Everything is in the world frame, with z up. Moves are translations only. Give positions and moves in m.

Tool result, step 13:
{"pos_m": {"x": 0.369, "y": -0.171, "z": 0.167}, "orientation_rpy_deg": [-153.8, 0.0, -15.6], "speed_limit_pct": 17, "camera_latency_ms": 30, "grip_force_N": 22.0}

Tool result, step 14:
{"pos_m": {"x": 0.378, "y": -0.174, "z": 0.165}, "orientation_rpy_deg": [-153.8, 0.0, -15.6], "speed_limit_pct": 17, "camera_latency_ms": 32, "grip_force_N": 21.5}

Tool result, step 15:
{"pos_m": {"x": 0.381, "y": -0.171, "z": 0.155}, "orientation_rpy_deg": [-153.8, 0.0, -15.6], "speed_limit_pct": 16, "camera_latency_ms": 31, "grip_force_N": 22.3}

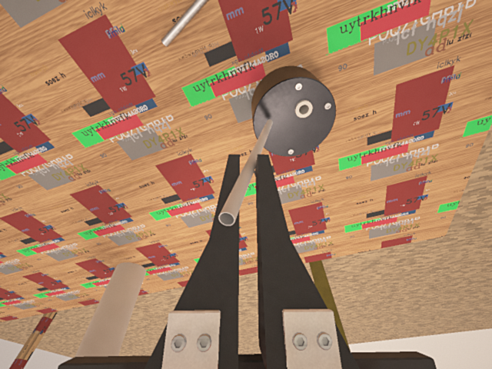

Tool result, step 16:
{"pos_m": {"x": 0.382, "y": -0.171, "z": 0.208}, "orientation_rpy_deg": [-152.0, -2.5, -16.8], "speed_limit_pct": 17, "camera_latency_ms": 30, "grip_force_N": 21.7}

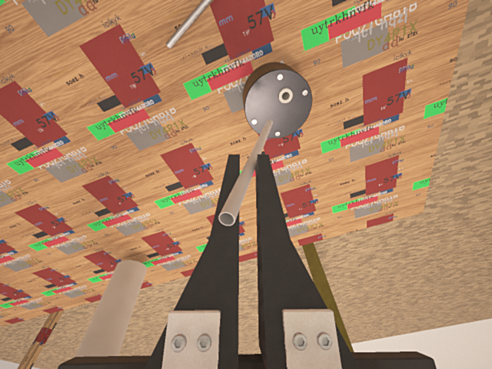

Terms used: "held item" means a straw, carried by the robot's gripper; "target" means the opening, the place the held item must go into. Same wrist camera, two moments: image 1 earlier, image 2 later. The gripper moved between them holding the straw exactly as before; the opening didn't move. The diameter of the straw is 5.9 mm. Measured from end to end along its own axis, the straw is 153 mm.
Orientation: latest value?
[-152.0, -2.5, -16.8]
